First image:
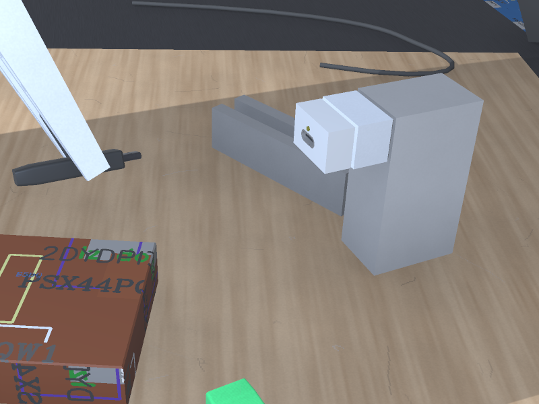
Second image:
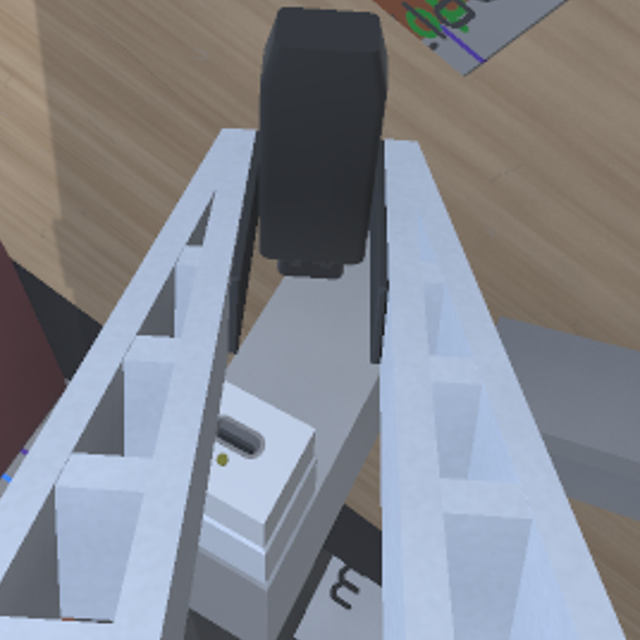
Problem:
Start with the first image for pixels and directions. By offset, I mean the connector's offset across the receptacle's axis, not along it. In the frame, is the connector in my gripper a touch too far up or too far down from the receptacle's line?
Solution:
up
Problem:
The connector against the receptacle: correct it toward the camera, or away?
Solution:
toward the camera
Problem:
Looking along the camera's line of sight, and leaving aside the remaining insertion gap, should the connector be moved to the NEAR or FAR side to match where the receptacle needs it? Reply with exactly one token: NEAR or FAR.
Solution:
NEAR
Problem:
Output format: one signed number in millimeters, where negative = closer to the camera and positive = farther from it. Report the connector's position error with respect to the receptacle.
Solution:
10.7
